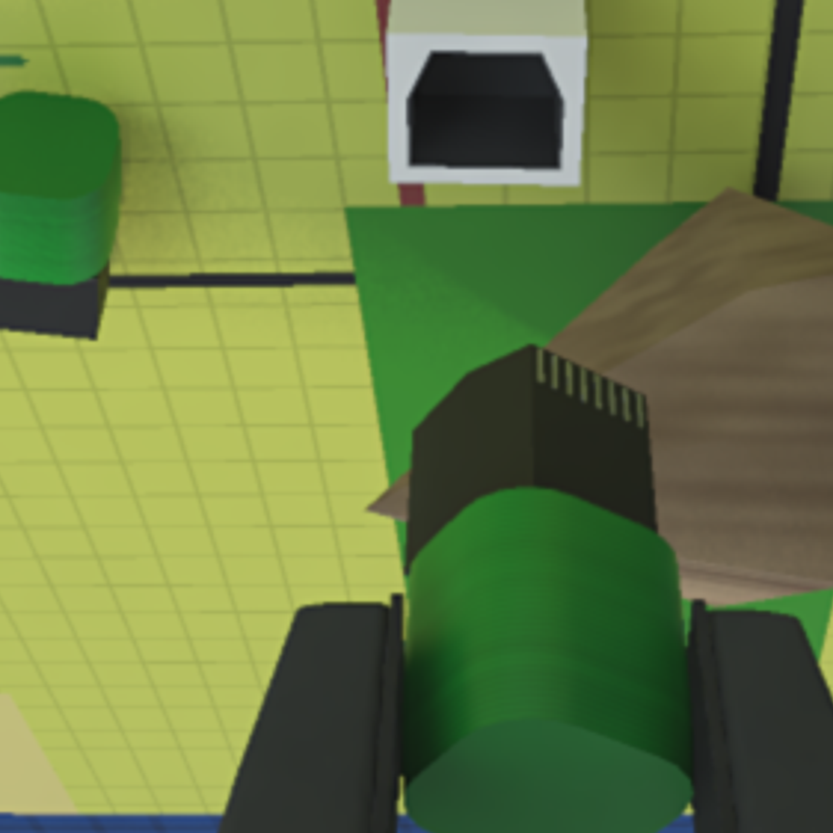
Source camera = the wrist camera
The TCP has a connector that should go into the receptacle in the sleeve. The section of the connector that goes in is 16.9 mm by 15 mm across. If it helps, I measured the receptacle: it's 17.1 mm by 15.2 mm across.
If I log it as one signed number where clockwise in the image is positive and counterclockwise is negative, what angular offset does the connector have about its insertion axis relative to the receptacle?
32.0°
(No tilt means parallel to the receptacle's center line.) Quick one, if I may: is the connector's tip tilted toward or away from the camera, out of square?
Toward
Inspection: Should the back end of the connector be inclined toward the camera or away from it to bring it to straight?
The back end should be inclined 5.9° toward the camera.
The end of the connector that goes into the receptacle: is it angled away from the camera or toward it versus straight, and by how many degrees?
Toward the camera, 5.9°
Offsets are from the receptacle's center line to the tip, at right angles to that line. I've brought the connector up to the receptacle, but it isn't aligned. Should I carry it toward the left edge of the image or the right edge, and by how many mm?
The left edge, 5 mm
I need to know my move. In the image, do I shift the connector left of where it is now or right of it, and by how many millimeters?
Left of it, 5 mm
